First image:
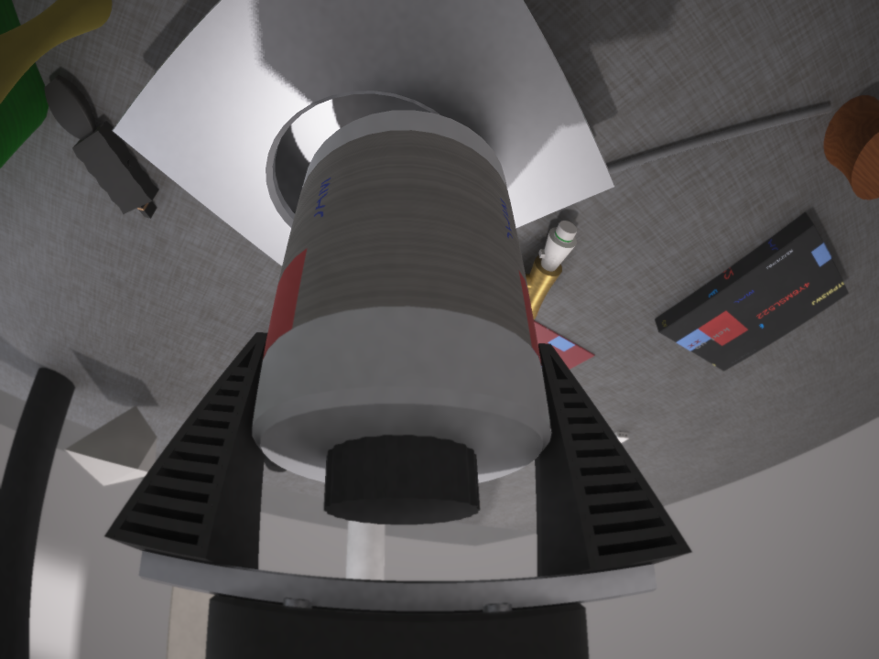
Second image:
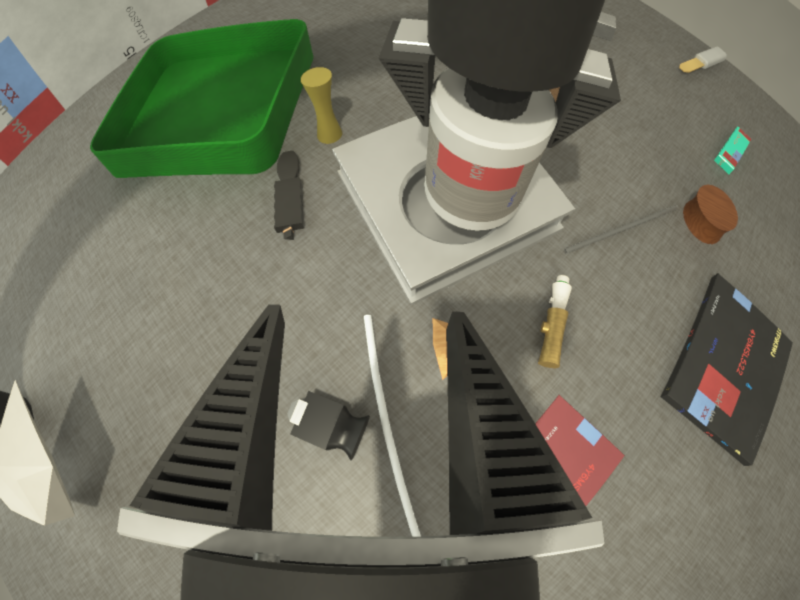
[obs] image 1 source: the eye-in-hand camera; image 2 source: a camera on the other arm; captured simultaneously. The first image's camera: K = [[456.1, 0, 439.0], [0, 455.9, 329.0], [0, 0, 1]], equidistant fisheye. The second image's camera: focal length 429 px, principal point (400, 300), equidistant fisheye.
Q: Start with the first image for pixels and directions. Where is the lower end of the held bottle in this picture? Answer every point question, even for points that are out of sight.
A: (405, 193)
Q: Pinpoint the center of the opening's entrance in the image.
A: (369, 187)
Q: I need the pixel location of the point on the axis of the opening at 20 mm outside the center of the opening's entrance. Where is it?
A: (363, 225)
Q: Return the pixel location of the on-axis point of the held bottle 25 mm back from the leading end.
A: (403, 248)
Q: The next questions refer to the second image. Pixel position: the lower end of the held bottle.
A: (473, 188)
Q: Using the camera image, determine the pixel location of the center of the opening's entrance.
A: (453, 196)
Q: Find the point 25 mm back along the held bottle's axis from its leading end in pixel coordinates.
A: (478, 166)
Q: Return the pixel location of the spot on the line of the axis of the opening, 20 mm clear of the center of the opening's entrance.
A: (455, 179)
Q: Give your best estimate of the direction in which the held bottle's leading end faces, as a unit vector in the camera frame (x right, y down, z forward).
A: [0.01, 0.31, 0.95]
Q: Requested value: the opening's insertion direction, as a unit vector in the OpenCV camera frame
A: [0.03, 0.35, 0.94]
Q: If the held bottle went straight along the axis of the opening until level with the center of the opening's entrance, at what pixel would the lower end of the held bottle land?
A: (471, 195)
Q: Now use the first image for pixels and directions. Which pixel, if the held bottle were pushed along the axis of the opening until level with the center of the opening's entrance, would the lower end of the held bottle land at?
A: (406, 179)
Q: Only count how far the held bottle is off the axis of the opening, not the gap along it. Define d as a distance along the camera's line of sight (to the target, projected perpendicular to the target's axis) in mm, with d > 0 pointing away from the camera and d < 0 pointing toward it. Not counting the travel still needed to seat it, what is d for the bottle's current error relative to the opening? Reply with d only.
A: -4.9
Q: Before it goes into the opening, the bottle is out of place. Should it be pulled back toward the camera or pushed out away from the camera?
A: Pushed out
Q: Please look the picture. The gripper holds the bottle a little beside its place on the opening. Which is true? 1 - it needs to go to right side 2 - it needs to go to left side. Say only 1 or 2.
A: 2
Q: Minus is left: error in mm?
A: 12.1 mm
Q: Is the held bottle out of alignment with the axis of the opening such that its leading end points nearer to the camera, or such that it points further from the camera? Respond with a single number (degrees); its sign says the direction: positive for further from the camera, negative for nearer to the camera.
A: -2
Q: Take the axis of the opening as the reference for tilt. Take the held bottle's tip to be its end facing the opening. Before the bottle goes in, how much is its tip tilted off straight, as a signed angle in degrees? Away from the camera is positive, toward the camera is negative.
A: -2°
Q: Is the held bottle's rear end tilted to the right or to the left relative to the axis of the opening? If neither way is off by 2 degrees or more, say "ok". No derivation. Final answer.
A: ok
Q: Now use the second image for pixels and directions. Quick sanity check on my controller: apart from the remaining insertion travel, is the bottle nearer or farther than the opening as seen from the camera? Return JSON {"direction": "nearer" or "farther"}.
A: {"direction": "farther"}
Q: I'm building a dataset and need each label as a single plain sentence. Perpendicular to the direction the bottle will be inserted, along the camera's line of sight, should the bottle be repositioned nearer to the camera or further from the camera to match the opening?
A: It should be repositioned nearer to the camera.
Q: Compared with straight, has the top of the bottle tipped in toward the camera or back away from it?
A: It has tipped 2 degrees in toward the camera.
